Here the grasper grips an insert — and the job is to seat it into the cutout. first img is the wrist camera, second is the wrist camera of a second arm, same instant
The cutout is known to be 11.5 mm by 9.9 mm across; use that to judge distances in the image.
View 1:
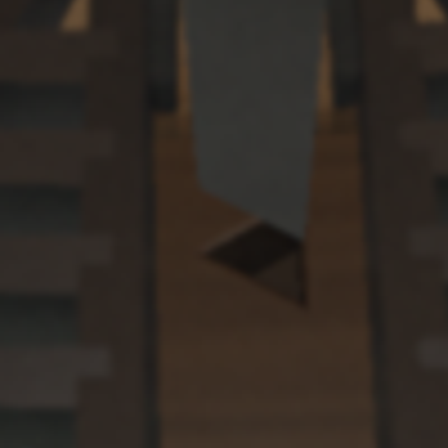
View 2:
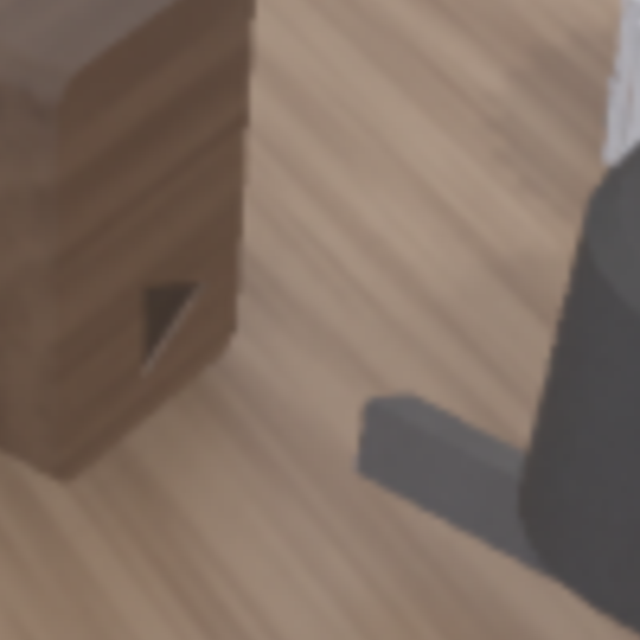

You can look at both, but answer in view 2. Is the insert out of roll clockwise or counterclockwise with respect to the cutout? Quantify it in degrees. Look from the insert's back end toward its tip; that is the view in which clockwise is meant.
0.1 deg counterclockwise

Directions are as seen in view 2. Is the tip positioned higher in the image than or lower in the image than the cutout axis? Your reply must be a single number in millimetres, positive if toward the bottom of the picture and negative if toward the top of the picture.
0.3
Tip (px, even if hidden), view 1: (267, 188)
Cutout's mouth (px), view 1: (268, 250)
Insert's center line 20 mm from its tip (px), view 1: (268, 122)
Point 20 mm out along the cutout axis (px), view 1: (267, 207)
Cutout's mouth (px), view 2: (165, 316)
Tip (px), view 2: (373, 419)
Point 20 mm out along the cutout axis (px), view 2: (321, 391)
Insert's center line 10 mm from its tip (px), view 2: (456, 463)
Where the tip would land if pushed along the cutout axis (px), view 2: (165, 318)
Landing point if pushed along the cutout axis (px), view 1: (269, 248)

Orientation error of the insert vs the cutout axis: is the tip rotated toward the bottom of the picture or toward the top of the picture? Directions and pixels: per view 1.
Down
